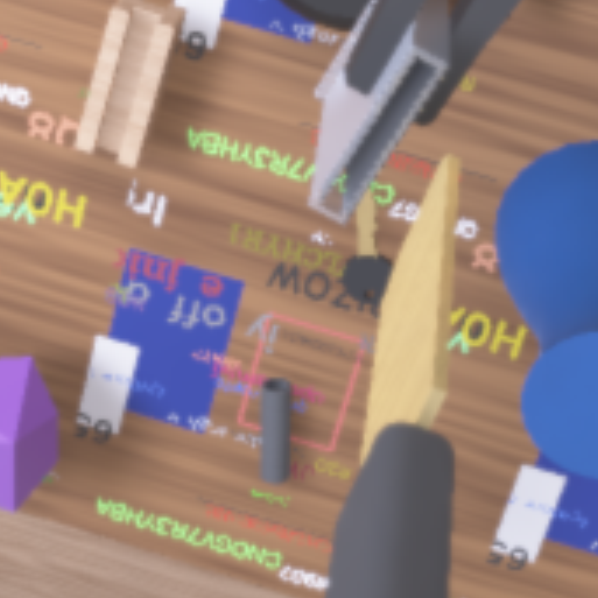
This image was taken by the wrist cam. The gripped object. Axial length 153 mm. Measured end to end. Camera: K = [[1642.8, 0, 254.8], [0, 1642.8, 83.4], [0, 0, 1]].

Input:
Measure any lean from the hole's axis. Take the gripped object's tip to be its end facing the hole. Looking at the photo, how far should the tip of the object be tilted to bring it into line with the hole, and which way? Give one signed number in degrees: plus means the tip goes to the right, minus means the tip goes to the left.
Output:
-2°
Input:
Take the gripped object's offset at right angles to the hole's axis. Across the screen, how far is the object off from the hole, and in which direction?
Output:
7.4 mm to the right
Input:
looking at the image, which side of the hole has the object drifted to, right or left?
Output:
right
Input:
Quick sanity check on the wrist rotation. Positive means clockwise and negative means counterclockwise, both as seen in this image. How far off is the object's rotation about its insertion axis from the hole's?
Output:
-9°
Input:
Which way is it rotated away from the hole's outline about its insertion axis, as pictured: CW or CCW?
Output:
CCW
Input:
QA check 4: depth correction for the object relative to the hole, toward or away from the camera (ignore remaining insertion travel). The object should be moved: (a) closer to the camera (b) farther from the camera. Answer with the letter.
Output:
a
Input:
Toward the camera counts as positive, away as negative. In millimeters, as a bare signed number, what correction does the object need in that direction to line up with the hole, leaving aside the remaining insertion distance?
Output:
11.2
